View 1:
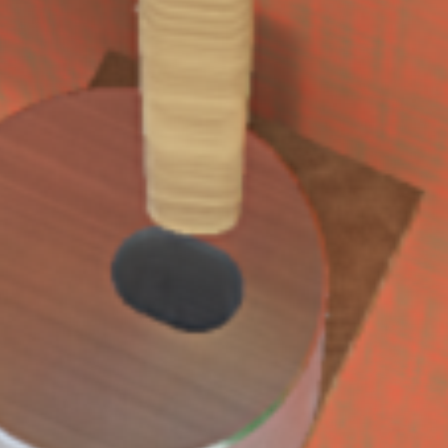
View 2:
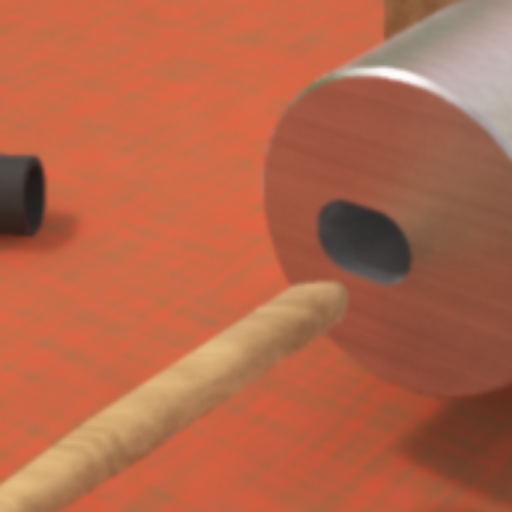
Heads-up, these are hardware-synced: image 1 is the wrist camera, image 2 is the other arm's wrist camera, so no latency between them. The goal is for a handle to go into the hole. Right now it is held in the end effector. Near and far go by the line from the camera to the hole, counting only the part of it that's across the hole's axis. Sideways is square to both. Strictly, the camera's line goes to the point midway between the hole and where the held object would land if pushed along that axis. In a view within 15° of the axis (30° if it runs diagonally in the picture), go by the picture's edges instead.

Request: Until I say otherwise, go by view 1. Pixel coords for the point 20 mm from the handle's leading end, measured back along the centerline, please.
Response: [194, 149]
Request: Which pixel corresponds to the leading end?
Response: [193, 219]
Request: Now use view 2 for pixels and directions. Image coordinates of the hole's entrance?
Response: [363, 242]
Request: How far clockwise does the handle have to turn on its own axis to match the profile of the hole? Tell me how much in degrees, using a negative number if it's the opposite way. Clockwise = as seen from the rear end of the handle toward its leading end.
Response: 22
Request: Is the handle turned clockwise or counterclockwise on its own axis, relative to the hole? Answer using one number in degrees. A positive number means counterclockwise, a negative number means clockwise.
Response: 22
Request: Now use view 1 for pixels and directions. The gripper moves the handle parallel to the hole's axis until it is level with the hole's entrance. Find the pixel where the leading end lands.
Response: [196, 246]
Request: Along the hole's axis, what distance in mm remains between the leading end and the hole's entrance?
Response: 8.6 mm
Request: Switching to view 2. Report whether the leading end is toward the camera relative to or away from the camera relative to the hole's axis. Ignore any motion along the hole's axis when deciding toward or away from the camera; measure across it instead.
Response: away
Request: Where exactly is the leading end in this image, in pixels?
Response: [331, 293]
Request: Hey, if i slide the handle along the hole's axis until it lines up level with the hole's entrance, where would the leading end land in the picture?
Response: [362, 271]
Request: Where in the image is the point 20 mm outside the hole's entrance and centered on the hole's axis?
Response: [288, 294]
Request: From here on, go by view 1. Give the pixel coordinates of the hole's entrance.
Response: [177, 279]
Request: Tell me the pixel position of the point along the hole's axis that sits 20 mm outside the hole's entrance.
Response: [169, 216]
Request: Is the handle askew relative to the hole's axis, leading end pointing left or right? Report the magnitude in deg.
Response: left, 3°
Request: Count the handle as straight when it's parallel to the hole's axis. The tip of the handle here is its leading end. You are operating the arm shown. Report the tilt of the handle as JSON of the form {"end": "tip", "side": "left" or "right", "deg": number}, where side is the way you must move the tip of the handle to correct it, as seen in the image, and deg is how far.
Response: {"end": "tip", "side": "right", "deg": 3}
